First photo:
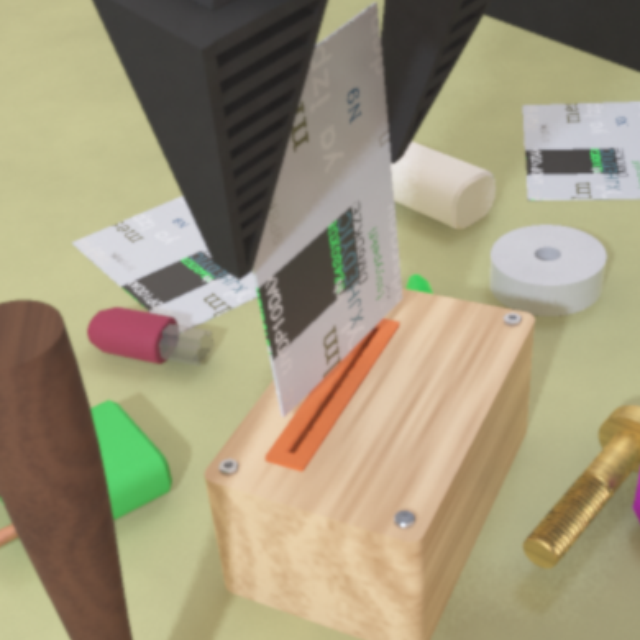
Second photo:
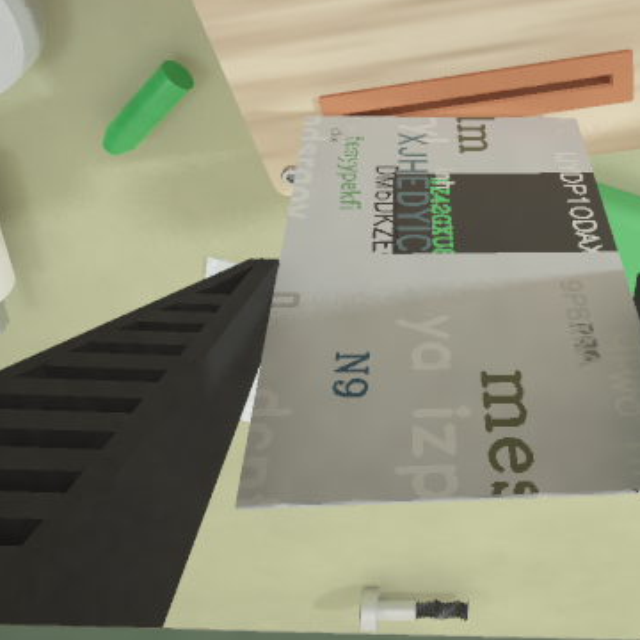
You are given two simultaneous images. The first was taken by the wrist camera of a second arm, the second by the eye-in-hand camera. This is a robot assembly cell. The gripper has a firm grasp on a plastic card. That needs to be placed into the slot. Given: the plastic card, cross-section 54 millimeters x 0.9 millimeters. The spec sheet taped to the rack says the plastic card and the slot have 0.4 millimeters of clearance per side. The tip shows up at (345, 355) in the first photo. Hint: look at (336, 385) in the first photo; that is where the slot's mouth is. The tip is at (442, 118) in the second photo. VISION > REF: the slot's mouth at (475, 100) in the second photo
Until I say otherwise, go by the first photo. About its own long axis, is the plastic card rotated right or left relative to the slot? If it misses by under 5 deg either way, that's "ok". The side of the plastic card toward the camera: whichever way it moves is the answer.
Left
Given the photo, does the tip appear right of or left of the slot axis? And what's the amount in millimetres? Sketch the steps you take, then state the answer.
Tip at (345, 355), slot at (336, 385)
Gap along the axis ≈ 5.2 mm
Pushed straight in, it lands at (346, 370)
Its miss has a component of 10.6 px right
Scale that way ≈ 3.76 px/mm
Offset = 10.6 / 3.76 = 2.8 mm
Answer: 2.8 mm right
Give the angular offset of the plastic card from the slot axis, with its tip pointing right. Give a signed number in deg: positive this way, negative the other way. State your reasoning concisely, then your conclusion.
Tip at (345, 355)
50 mm back along its center line: (323, 197)
If it were straight, that would be at (333, 189)
The difference has a component of 10.9 px left
At about 4.26 px/mm, that's 10.9 / 4.26 = 2.6 mm
Its back end leans asin(2.6 / 50) = 3° that way, so its tip points right
Answer: +3
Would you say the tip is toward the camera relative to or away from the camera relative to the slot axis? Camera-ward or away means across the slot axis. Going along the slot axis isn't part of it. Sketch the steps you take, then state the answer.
The first photo: tip at (345, 355), slot at (336, 385)
The second photo: tip at (442, 118), slot at (475, 100)
Let g be the gap along the axis, d the offset away from the first photo's camera, and s the offset to the right in the first photo
s ≈ 2.8 mm
In the first photo it looks 7.8 mm out along the axis: 0.77 g + 0.64 d = 7.8
In the second photo it looks -6.4 mm across the axis (right is positive): -0.8 d - 0.6 s = -6.4
Solving: g = 5.2 mm, d = 5.9 mm
Answer: Away
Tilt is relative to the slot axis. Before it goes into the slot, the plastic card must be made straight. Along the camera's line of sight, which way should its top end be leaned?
Away from the camera
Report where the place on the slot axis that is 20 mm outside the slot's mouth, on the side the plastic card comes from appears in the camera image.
(331, 324)
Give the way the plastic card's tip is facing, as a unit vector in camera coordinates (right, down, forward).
[0.17, 0.74, 0.65]
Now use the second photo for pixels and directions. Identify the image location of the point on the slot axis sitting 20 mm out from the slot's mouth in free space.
(474, 154)
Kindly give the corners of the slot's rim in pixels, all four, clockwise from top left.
(347, 115), (607, 76), (607, 84), (349, 122)
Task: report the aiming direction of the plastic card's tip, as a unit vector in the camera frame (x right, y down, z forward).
[-0.07, -0.72, 0.69]
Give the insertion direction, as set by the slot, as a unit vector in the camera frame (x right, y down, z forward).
[0.00, -0.71, 0.70]
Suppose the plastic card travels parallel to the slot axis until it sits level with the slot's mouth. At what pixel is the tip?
(443, 105)
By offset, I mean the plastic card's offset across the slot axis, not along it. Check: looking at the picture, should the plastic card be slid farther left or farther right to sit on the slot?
Farther right
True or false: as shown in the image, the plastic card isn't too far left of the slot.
False
